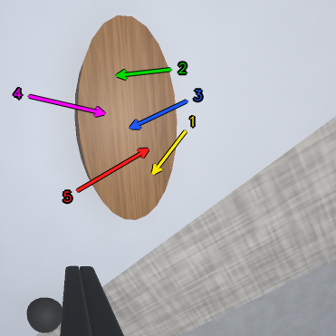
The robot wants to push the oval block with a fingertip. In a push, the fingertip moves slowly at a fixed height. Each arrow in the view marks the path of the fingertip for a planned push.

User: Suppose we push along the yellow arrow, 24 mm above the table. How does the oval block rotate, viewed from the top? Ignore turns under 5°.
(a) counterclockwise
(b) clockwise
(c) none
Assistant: b
